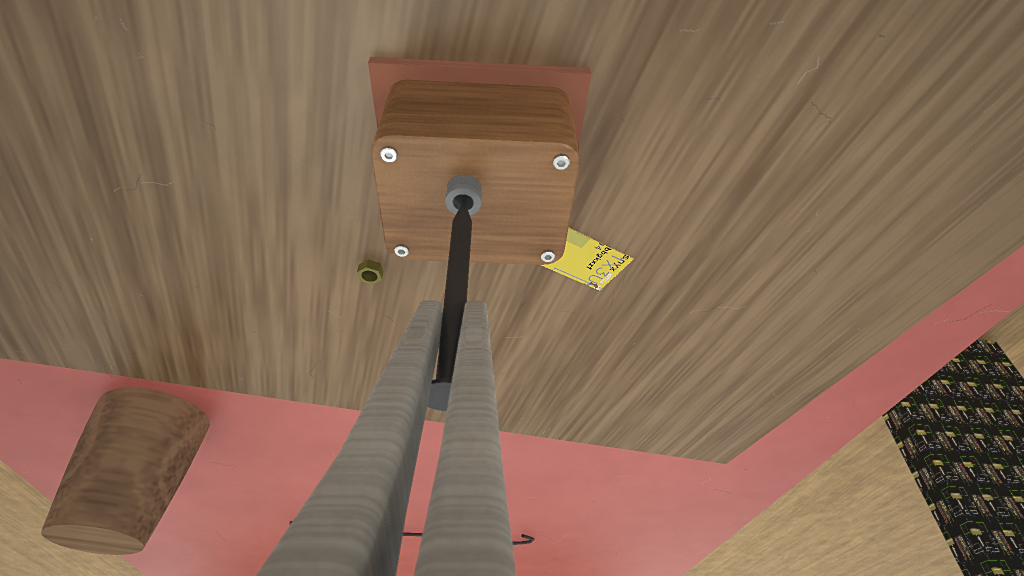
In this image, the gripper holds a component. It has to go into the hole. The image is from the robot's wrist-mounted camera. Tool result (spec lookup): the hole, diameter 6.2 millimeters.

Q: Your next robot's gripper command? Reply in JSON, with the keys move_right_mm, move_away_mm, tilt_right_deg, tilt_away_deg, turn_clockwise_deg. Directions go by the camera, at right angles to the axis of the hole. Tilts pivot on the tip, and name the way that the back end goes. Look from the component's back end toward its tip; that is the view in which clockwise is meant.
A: {"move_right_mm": -0.2, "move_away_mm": 0.0, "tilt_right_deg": 0, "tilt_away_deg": -2, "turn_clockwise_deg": 0}
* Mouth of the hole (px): (463, 202)
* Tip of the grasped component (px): (464, 203)
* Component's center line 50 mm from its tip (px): (451, 344)
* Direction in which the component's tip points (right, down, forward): [0.00, -0.75, 0.66]
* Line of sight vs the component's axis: 41°
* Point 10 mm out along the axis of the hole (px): (461, 225)
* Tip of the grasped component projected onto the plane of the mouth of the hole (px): (464, 202)
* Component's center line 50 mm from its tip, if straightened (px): (451, 341)
